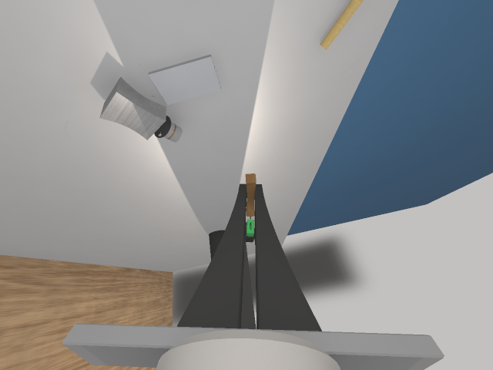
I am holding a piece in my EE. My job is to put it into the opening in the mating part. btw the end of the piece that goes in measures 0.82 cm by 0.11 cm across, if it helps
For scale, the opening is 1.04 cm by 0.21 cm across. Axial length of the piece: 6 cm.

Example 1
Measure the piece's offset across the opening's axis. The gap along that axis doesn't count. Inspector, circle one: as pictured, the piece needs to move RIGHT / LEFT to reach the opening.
Right
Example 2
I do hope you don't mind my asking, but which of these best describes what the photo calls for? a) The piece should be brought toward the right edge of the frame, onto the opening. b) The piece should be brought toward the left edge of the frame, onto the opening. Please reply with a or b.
a
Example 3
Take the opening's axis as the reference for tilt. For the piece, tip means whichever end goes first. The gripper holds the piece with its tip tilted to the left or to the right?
The tip is tilted to the right.
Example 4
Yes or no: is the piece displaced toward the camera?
No
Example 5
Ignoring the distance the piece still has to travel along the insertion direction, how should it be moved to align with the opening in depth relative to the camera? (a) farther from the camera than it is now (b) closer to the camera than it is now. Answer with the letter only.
b
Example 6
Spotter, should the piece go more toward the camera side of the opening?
Yes
